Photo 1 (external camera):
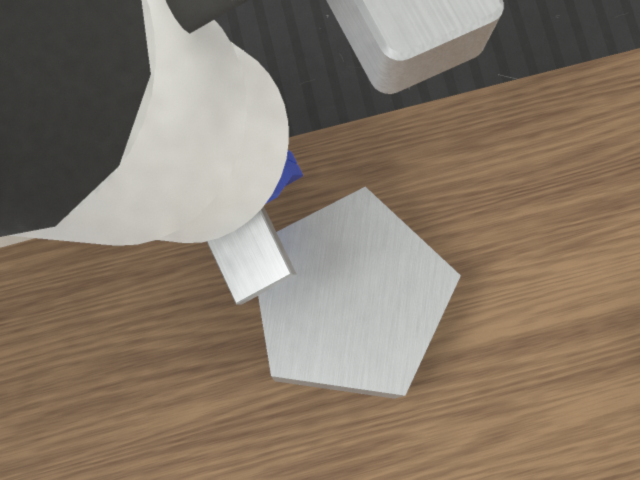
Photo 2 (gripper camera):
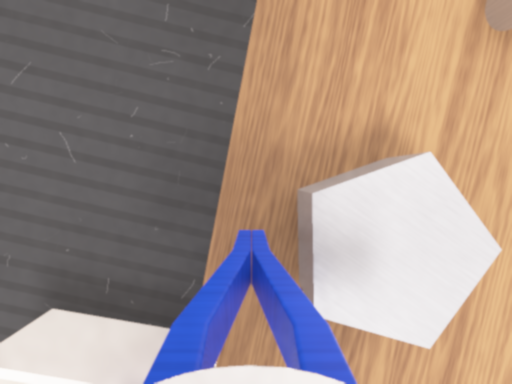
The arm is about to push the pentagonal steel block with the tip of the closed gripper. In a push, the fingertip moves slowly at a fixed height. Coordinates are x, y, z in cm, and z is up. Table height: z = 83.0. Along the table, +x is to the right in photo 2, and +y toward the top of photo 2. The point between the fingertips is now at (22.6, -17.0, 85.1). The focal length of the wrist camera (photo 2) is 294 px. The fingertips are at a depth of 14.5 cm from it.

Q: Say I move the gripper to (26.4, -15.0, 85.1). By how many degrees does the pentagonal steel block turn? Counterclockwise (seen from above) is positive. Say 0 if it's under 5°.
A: -9

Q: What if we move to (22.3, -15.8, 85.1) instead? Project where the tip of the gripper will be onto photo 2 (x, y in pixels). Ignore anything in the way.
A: (244, 221)

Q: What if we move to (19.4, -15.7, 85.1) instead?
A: (185, 219)
